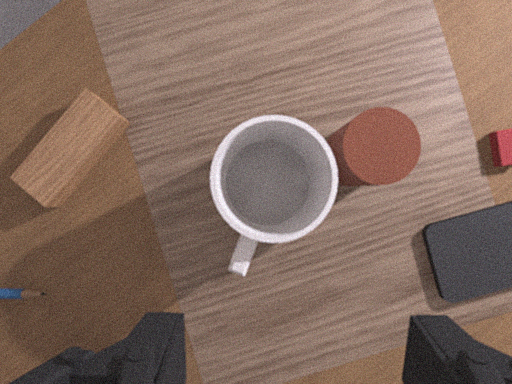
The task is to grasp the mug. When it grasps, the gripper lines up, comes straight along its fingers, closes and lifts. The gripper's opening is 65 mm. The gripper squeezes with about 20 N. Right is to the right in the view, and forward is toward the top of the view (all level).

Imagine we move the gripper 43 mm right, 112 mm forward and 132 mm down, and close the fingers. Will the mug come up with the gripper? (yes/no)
no
